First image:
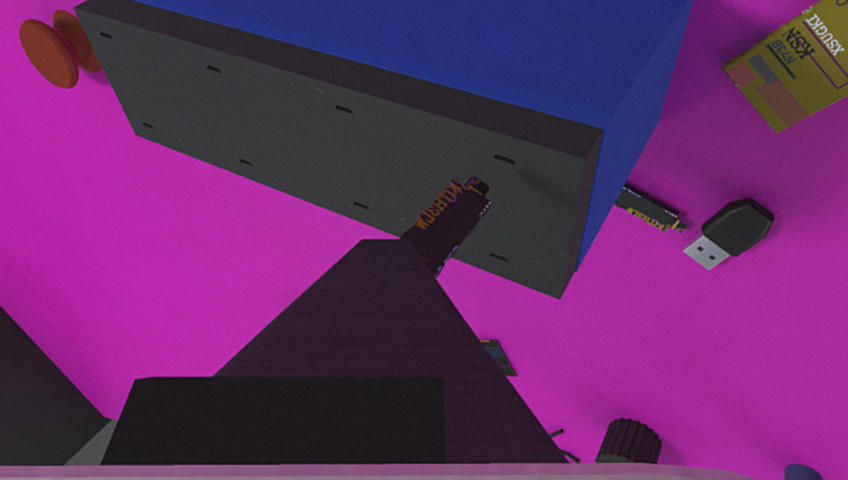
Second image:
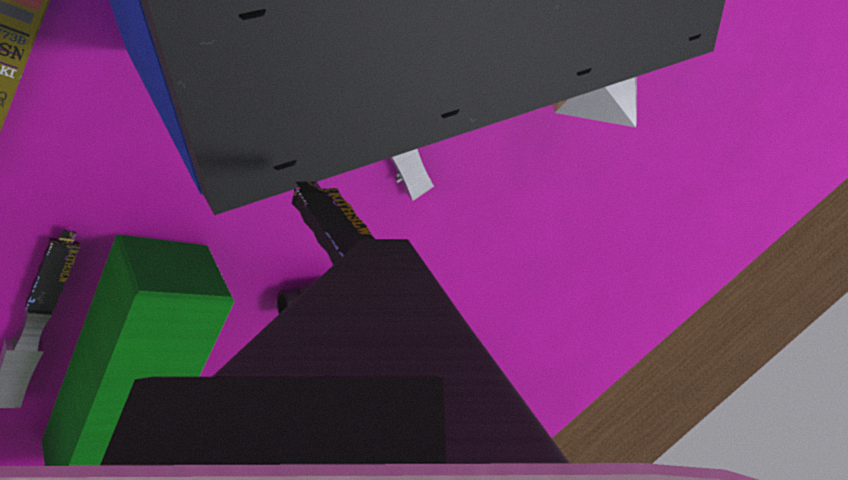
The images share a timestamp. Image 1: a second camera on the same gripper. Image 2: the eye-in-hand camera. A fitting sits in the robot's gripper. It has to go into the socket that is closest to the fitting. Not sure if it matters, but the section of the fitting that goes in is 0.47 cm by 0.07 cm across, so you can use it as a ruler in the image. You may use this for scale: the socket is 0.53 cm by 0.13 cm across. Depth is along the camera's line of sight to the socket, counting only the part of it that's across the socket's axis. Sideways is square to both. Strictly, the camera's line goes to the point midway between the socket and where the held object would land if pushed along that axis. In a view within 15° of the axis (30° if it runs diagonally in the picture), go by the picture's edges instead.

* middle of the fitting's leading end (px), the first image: [481, 182]
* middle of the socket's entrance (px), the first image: [504, 159]
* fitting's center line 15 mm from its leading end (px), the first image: [446, 223]
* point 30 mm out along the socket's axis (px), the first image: [436, 252]
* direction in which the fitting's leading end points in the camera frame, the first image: [0.50, -0.58, 0.64]
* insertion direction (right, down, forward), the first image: [0.49, -0.66, 0.57]
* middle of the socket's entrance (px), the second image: [285, 165]
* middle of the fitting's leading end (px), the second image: [305, 182]
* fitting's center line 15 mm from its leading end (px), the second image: [335, 223]
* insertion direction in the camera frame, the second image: [-0.50, -0.50, 0.70]
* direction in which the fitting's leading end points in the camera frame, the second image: [-0.50, -0.58, 0.64]
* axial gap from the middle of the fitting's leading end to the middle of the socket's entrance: 9.0 mm
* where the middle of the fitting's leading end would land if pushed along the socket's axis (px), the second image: [290, 164]
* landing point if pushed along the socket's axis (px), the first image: [499, 157]
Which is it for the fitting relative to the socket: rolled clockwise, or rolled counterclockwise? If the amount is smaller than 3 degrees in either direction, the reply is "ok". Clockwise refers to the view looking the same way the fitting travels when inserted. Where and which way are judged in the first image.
clockwise
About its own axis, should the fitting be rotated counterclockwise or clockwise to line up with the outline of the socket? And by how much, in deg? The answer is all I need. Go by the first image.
20 degrees counterclockwise
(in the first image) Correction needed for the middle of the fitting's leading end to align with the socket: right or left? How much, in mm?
1.1 mm right
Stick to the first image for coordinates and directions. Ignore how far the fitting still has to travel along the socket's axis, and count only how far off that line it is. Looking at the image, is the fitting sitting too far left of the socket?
Yes
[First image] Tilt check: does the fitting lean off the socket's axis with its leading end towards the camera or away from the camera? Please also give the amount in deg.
5 degrees away
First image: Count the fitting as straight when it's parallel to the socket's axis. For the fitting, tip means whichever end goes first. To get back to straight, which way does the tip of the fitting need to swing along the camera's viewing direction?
Toward the camera
